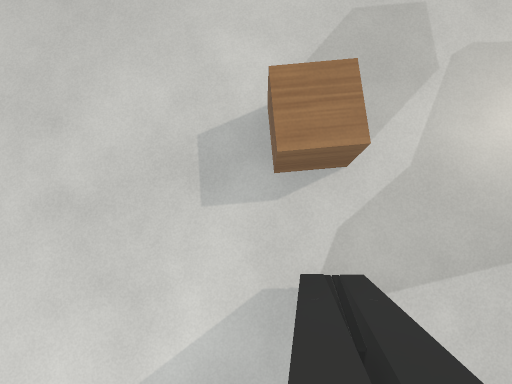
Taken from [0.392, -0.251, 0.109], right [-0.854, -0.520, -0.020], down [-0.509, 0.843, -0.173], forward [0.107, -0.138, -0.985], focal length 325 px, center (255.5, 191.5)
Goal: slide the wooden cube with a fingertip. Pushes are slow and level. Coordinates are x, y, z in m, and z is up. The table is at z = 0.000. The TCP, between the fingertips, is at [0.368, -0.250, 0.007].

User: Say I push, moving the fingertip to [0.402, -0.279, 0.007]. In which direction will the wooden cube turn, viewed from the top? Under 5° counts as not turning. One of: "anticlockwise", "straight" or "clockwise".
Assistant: clockwise

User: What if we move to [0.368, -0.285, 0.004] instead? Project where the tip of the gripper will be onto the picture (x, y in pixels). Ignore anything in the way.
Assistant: [379, 199]

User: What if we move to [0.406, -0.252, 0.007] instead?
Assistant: [226, 222]

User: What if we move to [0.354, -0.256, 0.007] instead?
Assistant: [379, 299]

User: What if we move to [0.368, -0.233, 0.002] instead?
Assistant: [299, 339]
